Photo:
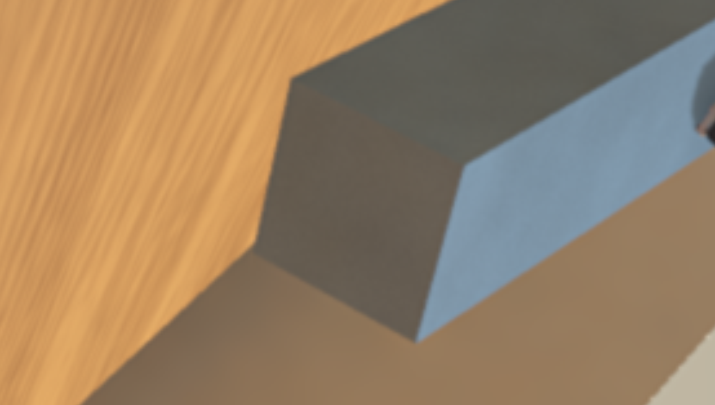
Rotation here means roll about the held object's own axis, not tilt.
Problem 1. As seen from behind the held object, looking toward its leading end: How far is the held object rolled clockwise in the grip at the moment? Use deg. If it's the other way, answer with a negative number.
17
